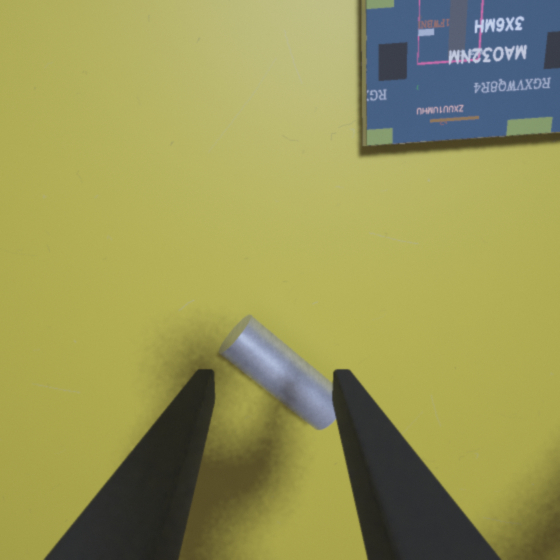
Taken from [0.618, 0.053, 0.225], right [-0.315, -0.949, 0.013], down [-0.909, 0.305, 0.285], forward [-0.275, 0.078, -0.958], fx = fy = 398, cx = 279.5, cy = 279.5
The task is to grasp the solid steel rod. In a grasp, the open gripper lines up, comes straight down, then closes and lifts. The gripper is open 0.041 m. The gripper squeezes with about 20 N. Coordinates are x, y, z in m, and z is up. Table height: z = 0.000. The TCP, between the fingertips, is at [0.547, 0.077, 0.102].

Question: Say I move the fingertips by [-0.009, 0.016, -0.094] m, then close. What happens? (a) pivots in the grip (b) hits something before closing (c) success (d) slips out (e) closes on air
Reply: d

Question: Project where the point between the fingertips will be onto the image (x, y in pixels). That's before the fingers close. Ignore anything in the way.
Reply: [252, 319]

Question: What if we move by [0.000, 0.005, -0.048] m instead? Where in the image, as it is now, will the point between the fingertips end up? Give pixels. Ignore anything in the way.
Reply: [263, 332]

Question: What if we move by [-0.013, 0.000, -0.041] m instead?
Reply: [282, 359]

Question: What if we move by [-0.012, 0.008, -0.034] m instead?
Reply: [265, 372]

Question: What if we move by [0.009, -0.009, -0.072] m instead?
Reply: [285, 289]

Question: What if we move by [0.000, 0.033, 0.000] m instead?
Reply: [186, 410]

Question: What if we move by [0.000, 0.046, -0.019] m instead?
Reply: [166, 392]
